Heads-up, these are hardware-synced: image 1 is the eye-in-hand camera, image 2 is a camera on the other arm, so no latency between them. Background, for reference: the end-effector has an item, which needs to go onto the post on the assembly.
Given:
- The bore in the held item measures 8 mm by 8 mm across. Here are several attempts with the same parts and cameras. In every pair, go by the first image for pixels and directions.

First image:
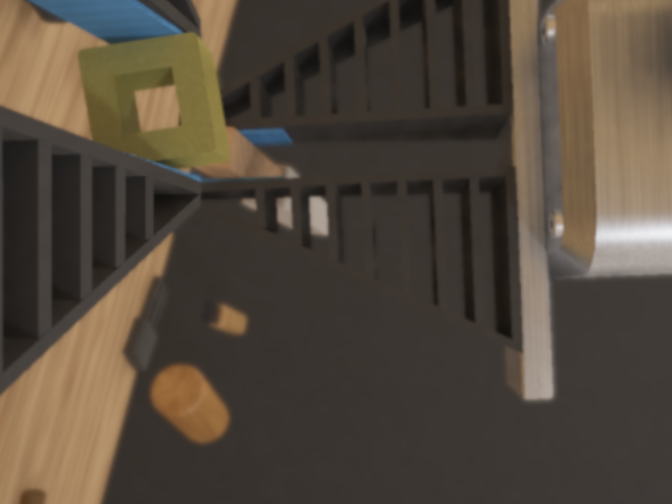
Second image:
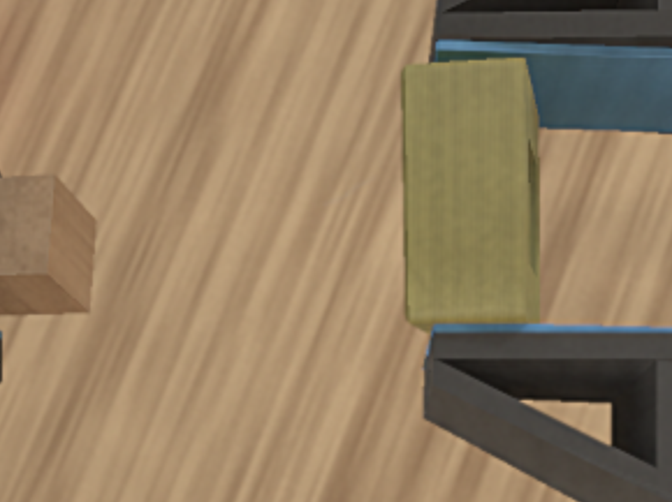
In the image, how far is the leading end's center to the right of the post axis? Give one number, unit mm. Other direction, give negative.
1.0
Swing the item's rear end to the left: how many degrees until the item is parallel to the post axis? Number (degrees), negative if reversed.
0
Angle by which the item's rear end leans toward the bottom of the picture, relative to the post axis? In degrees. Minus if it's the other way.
0
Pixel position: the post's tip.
(210, 145)
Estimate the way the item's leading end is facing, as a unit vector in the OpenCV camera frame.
[-0.03, -0.02, 1.00]

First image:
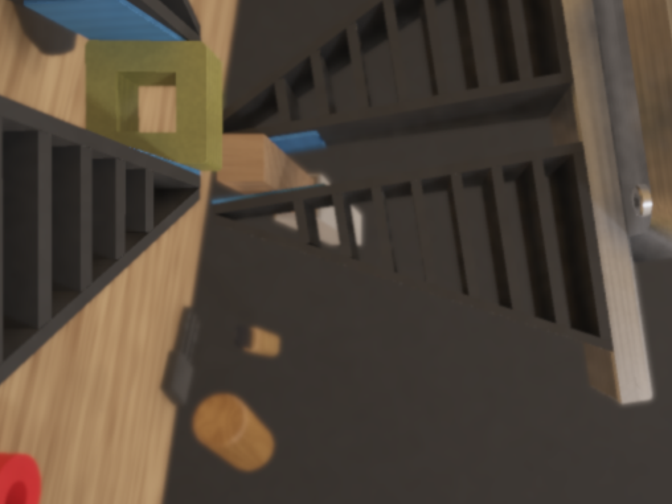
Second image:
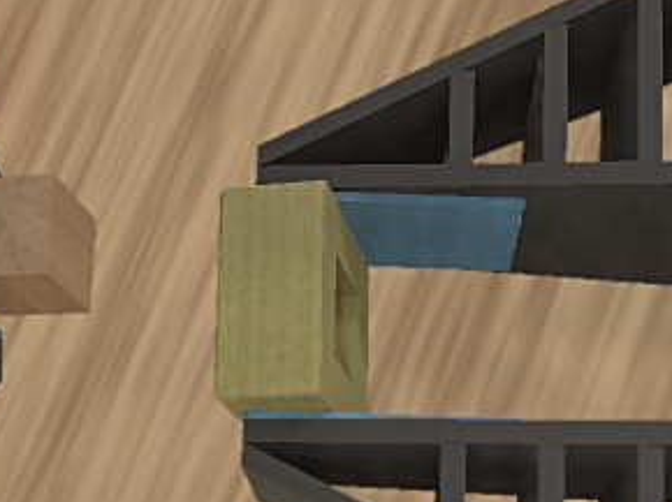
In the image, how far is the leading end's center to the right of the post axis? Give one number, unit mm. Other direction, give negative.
-7.6
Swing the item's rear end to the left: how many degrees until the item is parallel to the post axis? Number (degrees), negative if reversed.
1
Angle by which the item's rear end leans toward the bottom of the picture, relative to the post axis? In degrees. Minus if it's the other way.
1
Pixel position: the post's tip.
(240, 157)
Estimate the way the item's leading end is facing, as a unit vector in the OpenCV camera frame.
[-0.01, -0.04, 1.00]

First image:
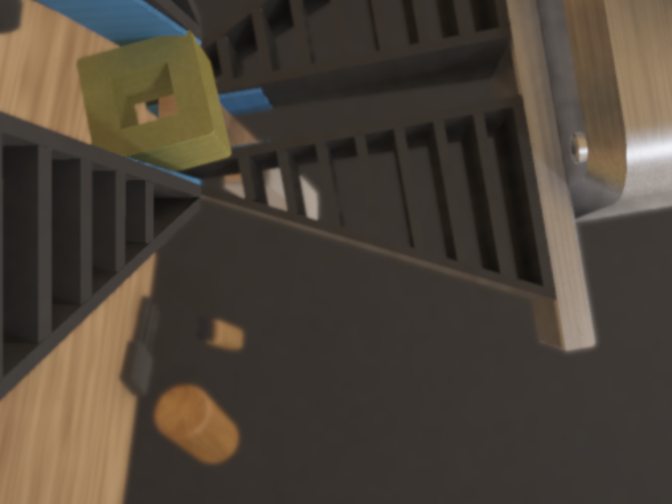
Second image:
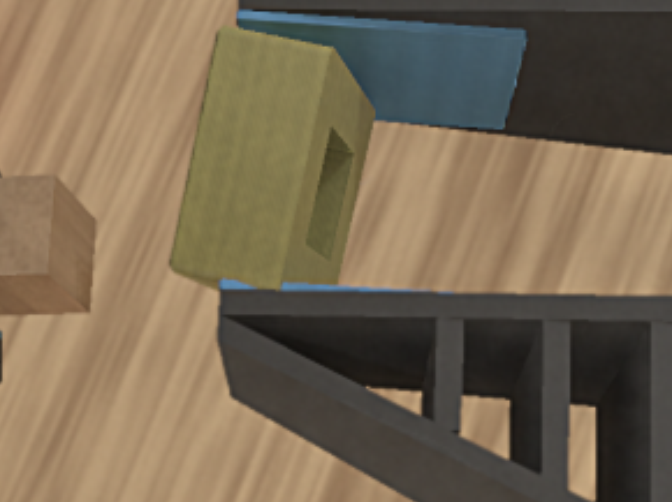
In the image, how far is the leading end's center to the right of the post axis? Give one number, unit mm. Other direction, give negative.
1.4
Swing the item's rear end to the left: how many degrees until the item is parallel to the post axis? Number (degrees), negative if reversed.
-4
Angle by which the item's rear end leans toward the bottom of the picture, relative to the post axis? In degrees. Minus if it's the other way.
-14
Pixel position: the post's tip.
(182, 112)
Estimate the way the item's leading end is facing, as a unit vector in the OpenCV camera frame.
[0.04, 0.21, 0.98]

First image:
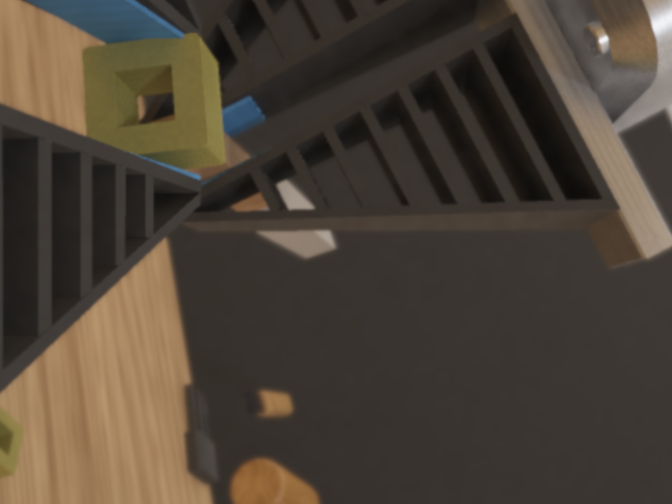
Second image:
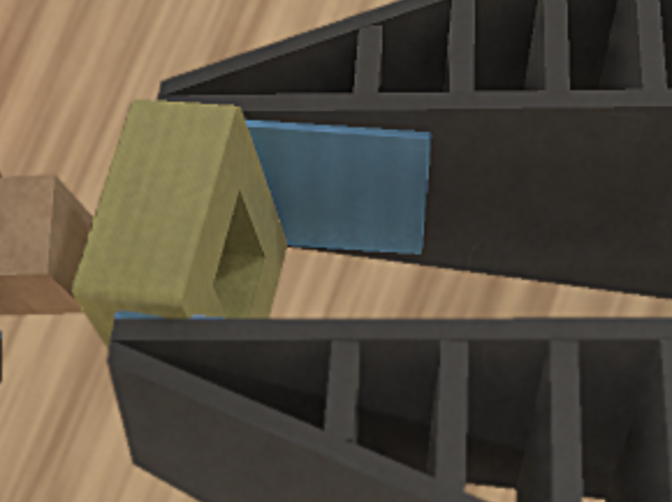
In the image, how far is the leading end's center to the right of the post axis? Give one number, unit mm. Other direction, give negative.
-0.3
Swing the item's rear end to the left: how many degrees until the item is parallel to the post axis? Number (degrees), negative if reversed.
-2
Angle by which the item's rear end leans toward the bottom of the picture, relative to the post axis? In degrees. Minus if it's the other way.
-7
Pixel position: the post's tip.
(181, 137)
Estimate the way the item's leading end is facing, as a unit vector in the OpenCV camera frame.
[0.03, 0.14, 0.99]
